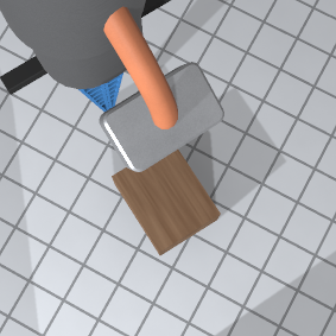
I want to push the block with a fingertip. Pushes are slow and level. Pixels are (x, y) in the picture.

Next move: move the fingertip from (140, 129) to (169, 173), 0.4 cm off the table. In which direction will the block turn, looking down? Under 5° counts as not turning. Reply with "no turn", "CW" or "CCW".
CW
